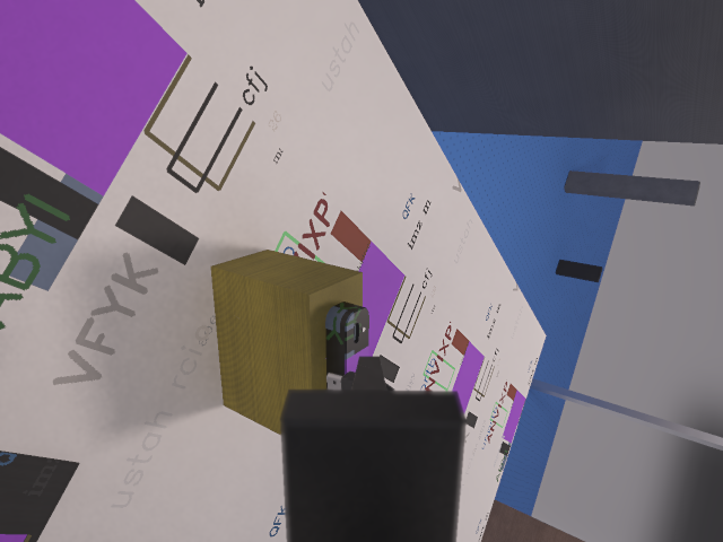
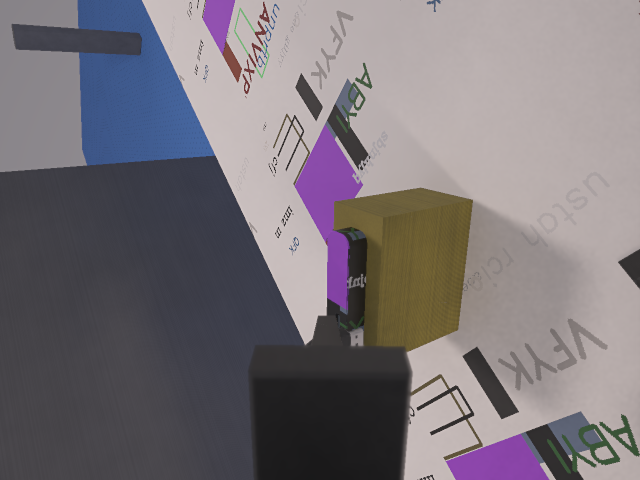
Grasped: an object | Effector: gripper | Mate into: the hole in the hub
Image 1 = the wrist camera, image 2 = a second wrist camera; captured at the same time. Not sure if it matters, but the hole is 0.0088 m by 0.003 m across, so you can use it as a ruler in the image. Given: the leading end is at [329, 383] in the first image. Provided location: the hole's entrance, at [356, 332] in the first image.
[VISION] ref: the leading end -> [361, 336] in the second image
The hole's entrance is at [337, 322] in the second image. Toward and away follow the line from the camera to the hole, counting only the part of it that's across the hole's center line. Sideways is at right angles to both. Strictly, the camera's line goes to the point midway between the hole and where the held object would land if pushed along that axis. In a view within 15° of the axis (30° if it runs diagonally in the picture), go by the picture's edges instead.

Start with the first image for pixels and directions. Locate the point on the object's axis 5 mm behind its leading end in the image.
[340, 386]
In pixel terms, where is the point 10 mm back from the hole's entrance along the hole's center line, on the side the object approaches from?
[377, 339]
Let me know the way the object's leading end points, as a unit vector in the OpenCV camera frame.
[-0.87, -0.11, 0.48]
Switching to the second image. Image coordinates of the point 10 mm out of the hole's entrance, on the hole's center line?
[319, 328]
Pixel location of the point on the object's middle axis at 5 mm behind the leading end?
[351, 340]
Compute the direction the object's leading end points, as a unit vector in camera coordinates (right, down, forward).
[0.88, -0.19, 0.44]
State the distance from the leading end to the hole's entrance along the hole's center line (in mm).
7.6
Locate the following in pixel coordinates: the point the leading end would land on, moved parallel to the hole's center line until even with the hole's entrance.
[376, 331]
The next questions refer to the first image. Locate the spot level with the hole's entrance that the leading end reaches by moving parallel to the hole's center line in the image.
[313, 376]
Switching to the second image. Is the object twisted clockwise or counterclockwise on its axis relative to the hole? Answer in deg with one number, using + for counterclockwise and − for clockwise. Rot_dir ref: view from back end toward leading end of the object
0
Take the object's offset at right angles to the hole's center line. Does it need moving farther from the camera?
Yes.
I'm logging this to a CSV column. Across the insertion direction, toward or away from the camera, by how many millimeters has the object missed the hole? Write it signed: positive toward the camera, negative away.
25.8
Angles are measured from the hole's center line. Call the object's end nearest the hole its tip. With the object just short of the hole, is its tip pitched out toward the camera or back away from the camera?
Out toward the camera
